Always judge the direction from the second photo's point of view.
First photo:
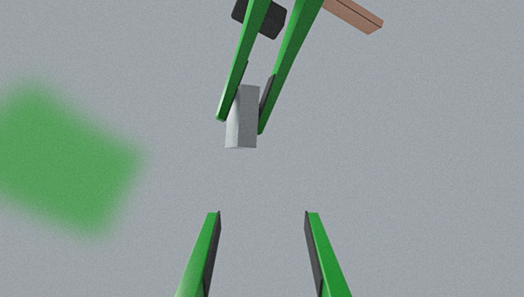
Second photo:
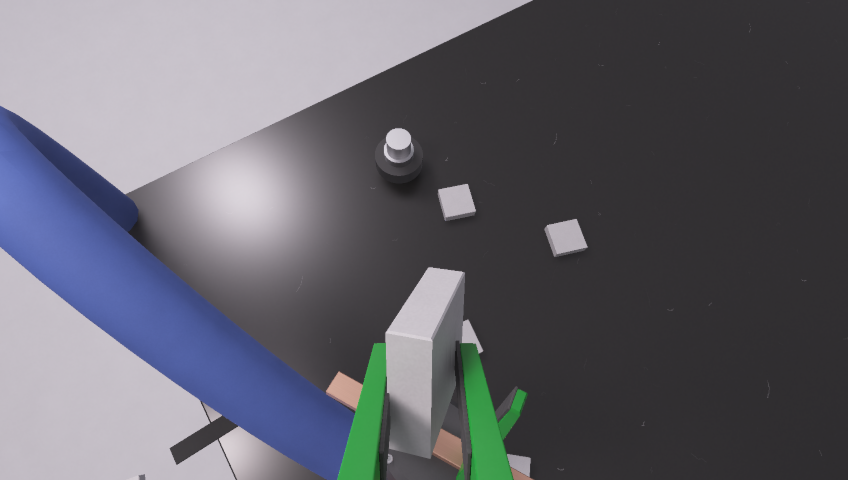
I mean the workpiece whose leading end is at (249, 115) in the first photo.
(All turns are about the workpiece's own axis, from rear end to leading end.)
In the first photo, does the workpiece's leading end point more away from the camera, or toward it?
toward
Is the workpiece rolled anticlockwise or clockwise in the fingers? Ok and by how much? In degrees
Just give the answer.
clockwise, 17°
